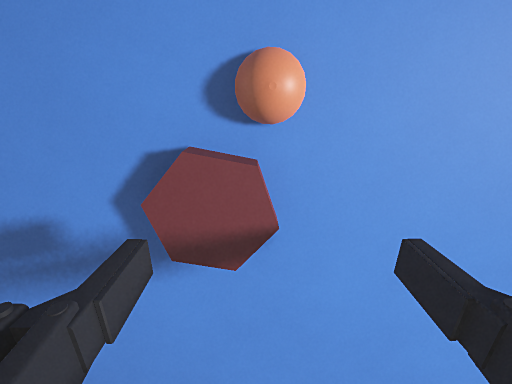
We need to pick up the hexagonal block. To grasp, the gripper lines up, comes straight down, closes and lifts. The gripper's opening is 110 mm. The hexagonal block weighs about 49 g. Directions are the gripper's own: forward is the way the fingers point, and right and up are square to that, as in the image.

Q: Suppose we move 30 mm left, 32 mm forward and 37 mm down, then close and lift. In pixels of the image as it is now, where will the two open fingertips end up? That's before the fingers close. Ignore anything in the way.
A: [132, 274] and [308, 273]

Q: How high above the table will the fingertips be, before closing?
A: 9 mm

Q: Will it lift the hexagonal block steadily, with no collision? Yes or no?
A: No

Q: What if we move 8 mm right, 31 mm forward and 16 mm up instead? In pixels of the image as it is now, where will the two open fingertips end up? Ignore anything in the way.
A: [183, 197] and [385, 197]

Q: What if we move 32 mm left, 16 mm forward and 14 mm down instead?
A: [105, 260] and [314, 260]
